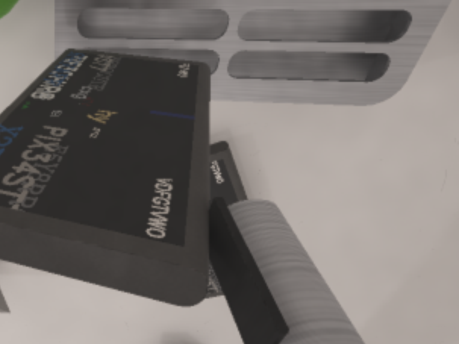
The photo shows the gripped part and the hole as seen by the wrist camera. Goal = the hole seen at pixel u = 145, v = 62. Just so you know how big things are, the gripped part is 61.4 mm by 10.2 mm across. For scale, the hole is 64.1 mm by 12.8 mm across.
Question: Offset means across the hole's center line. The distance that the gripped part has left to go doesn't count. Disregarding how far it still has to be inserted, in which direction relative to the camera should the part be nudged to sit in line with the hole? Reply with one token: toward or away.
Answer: away
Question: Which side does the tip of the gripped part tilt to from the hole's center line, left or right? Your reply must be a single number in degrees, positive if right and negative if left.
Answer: +9
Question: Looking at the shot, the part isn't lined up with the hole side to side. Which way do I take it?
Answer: Right
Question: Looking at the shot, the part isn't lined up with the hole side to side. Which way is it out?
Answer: Left
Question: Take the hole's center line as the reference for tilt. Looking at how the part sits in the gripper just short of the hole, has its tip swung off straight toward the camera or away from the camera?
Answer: Its tip has swung 6° away from the camera.
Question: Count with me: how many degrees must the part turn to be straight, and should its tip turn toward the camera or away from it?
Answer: 6 degrees, toward the camera.
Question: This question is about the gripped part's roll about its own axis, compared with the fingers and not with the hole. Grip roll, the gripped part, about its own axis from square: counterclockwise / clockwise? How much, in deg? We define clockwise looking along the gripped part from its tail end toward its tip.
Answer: clockwise, 1°
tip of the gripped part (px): [132, 67]
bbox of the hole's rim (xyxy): [76, 47, 218, 77]
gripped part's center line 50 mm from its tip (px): [108, 113]
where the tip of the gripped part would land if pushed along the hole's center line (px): [131, 50]
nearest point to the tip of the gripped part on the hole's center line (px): [147, 79]
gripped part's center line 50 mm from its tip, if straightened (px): [134, 125]
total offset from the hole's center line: 8.8 mm
